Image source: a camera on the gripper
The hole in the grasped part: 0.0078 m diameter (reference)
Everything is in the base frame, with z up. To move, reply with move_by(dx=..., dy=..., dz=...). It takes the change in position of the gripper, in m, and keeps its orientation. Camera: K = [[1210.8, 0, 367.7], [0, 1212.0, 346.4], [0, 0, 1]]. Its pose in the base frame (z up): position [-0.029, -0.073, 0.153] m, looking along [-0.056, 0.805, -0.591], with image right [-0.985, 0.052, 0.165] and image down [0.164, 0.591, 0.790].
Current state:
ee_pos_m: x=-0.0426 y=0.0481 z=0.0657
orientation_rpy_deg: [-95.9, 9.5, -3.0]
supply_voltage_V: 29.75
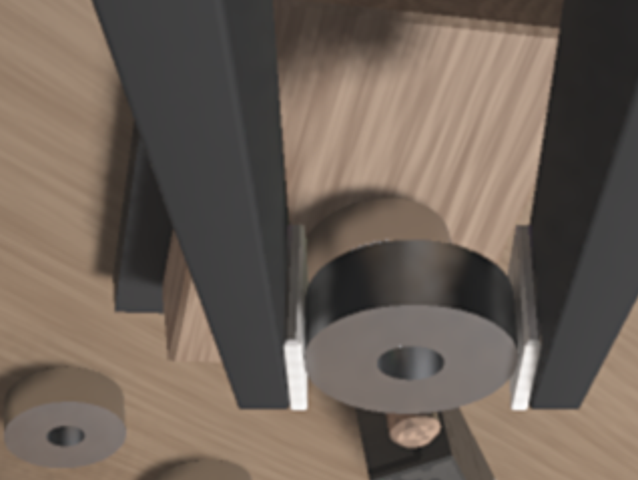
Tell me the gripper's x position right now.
-0.0426 m

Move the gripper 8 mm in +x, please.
move_by(dx=0.0080, dy=0.0000, dz=0.0000)
